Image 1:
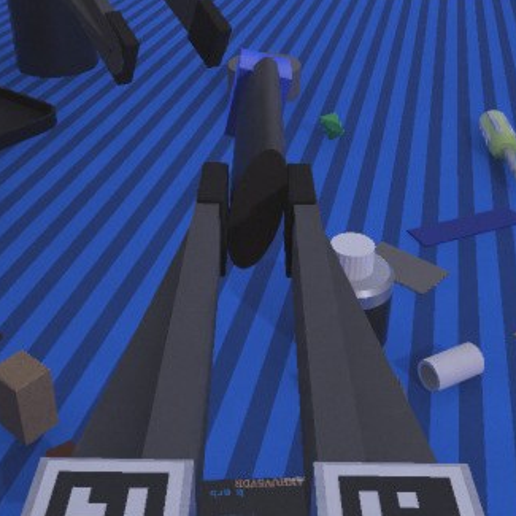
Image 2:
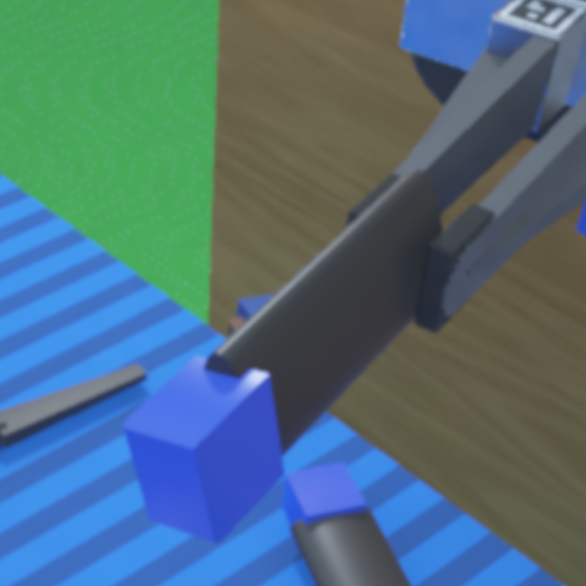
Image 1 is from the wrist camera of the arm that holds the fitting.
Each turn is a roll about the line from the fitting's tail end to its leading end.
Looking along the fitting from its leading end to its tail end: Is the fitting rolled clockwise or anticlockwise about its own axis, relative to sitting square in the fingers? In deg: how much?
anticlockwise, 13°

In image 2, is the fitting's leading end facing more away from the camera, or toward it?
toward
